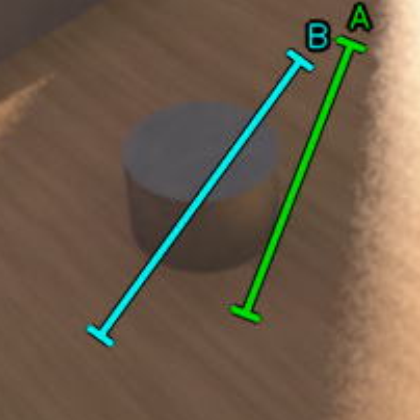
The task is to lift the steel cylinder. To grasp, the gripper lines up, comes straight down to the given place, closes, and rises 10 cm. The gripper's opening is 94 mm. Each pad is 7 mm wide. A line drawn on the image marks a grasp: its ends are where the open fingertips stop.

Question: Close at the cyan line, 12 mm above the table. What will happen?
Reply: It's held firmly, and lifts cleanly.
